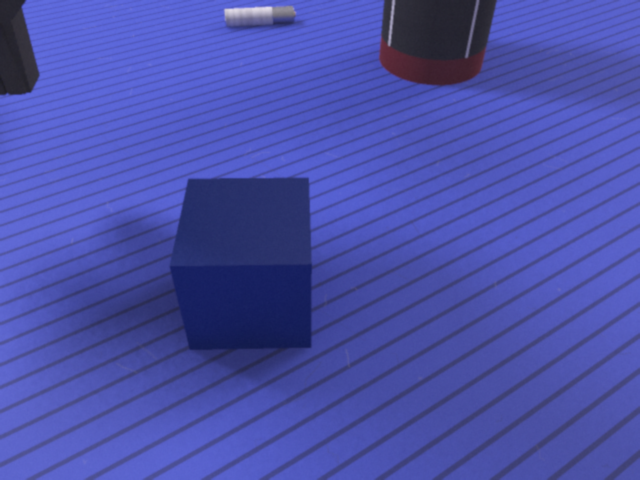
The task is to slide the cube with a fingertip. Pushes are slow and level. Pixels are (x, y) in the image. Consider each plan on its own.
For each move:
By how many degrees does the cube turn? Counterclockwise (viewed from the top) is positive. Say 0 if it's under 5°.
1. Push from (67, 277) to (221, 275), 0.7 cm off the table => -8
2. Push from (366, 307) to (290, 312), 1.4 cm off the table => -22
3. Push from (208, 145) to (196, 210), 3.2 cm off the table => 20
